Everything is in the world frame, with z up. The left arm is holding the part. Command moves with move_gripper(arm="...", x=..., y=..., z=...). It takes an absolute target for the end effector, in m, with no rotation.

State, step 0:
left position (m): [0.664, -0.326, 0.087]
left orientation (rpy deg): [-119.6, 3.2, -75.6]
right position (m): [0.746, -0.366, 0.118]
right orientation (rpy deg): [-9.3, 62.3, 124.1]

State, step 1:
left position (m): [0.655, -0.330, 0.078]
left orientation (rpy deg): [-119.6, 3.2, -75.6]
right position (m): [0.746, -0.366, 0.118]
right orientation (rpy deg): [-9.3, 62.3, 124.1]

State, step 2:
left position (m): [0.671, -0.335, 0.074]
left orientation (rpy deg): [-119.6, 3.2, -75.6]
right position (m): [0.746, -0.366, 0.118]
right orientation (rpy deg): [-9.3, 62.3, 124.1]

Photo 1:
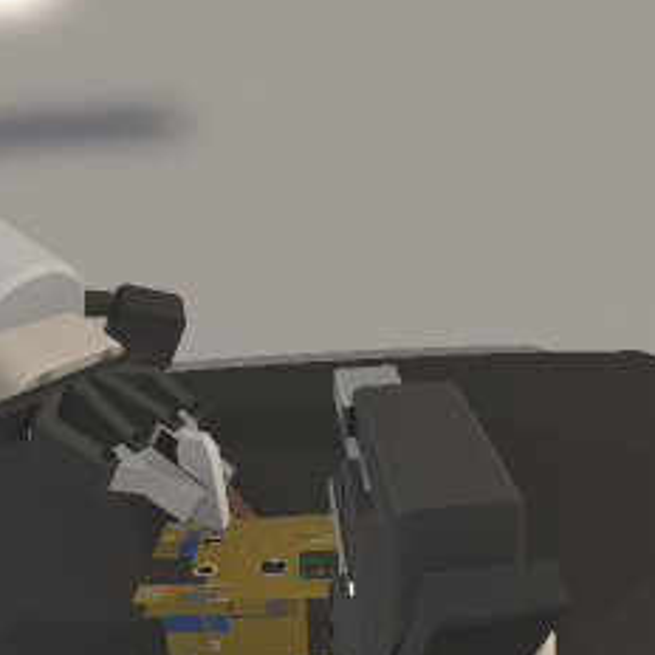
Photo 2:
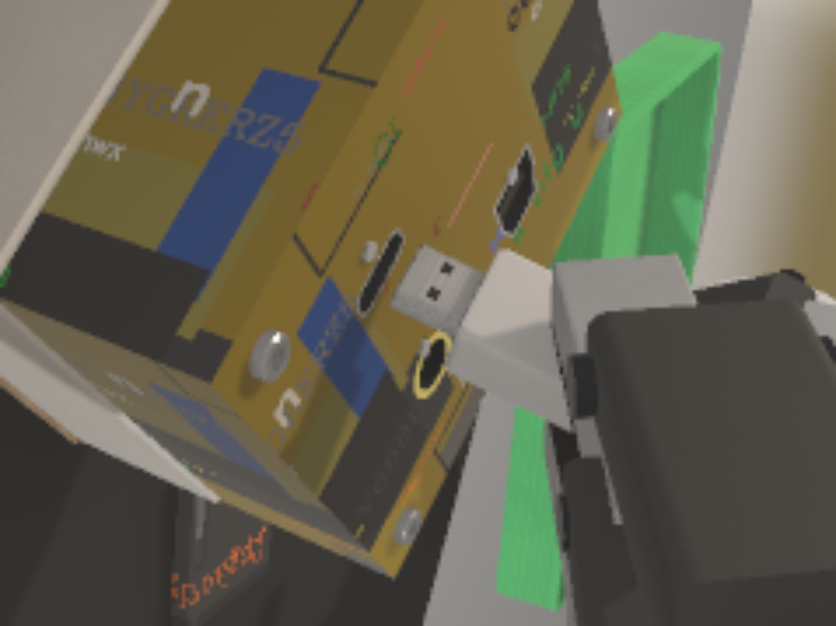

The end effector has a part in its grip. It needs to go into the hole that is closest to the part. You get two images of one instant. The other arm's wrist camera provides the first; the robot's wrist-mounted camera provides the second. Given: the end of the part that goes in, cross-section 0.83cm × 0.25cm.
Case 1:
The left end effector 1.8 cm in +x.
move_gripper(arm="left", x=0.689, y=-0.335, z=0.074)
